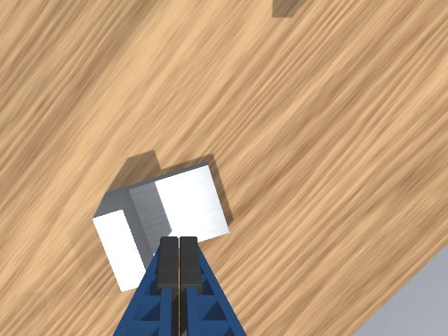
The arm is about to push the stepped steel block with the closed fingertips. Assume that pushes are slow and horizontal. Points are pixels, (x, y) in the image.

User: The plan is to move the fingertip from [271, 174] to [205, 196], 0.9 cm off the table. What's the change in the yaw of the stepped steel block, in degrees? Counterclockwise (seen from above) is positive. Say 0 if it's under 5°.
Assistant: 0
